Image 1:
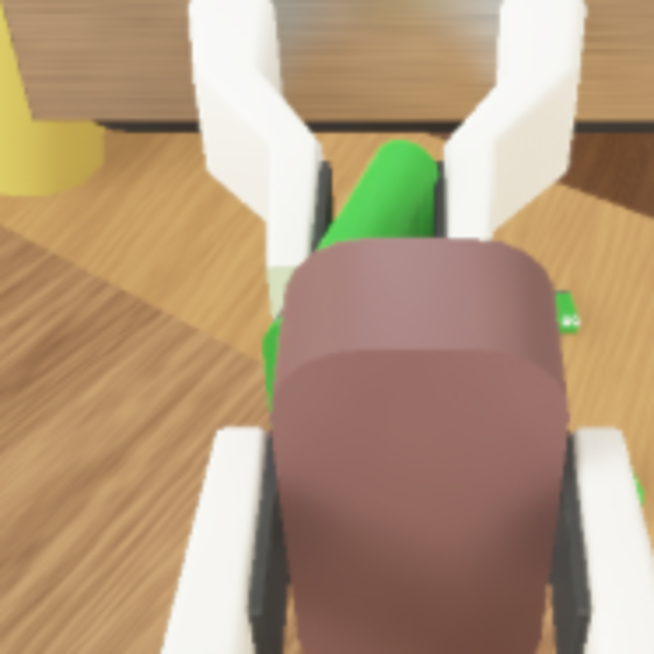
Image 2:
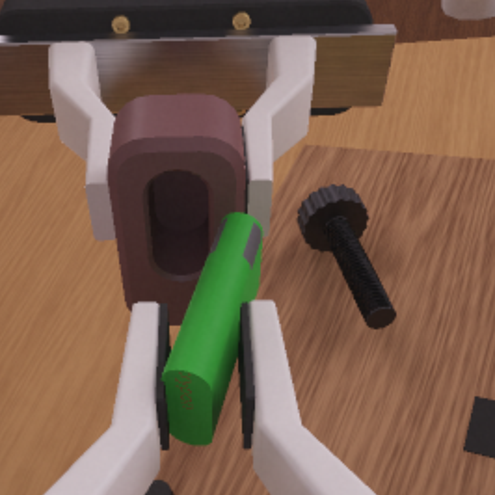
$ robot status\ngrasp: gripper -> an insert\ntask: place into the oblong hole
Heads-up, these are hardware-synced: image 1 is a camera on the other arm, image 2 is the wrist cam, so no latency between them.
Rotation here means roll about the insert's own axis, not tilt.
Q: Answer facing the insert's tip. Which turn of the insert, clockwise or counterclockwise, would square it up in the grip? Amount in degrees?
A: 0°
